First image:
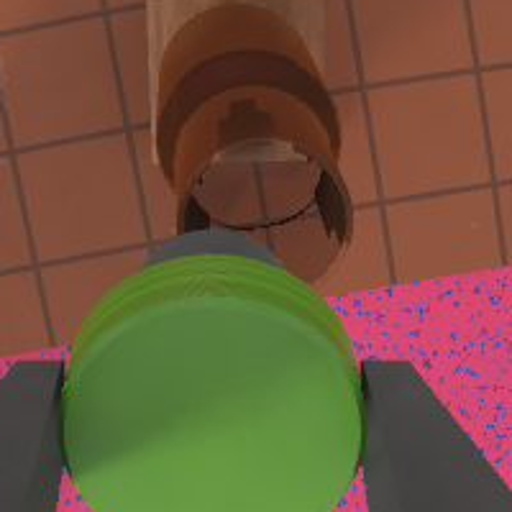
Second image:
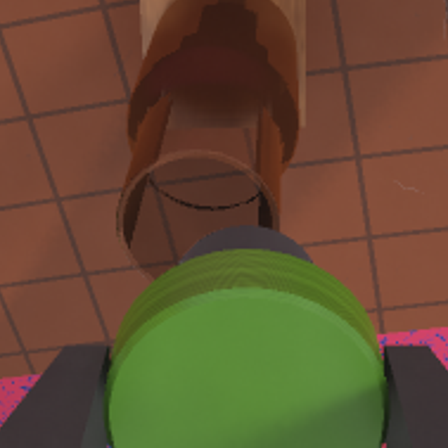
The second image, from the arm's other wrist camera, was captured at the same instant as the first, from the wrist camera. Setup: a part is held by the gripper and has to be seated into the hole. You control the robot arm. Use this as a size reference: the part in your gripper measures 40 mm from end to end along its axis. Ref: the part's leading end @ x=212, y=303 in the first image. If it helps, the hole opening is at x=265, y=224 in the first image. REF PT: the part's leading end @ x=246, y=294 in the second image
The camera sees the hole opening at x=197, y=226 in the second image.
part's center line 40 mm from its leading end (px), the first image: x=212, y=439
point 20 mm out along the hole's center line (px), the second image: x=190, y=274
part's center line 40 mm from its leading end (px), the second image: x=246, y=420
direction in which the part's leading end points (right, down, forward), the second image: [0.00, -0.53, 0.85]
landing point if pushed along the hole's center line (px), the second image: x=250, y=217
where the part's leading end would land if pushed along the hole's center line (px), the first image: x=207, y=235

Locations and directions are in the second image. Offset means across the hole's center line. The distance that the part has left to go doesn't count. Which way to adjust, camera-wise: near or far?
Far.

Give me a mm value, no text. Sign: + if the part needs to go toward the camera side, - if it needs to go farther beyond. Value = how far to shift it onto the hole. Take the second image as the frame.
-3.2

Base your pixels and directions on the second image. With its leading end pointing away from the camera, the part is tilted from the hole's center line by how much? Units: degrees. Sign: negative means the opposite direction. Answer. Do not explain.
3
